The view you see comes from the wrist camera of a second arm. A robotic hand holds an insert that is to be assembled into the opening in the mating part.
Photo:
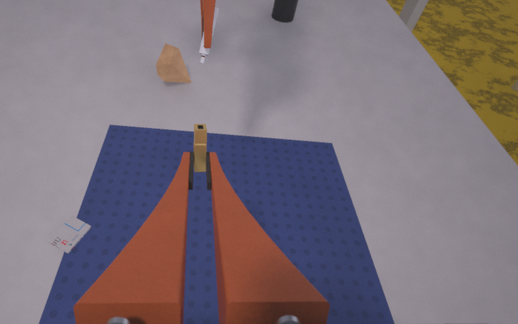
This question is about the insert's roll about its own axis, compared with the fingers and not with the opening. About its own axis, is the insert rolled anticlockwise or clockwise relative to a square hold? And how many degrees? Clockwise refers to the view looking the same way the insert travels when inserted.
Unclear from this view: somewhere between 16° clockwise and 51° anticlockwise. I'd look again from closer, or from another side.
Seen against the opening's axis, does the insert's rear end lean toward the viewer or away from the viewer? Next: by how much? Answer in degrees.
Unclear from this view: somewhere between 9° away and 39° away. I'd look again from closer, or from another side.
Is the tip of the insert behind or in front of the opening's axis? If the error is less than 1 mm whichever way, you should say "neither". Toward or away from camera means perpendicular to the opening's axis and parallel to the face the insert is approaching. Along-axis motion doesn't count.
behind
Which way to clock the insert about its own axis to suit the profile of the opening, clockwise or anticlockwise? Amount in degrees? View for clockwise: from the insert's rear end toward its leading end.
Unclear from this view: probably between 44° clockwise and 23° anticlockwise. A closer look or another angle would help.
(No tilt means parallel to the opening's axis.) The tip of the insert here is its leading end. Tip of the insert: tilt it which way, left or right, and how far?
11° to the right
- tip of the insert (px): (201, 63)
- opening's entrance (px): (200, 127)
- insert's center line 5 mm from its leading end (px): (203, 55)
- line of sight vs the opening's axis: 66°
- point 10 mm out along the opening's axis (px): (200, 107)
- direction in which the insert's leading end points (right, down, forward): [-0.22, 0.97, 0.12]
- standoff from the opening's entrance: 12.6 mm
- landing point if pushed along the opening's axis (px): (201, 81)
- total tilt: 22°
